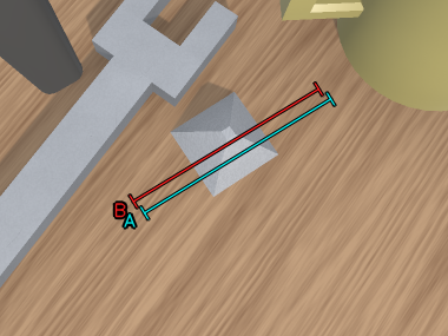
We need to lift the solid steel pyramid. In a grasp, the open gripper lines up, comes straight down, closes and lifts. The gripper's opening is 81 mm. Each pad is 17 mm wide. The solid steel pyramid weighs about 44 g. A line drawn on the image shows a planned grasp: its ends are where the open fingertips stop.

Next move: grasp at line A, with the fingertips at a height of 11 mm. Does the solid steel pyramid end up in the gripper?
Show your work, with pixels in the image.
Open fingertips: (144, 213) and (330, 99)
Way in: clear.
The fingers overlap it by 5 mm from their tips.
They meet a corner or a slope.
That's too steep for friction to hold.
Answer: No
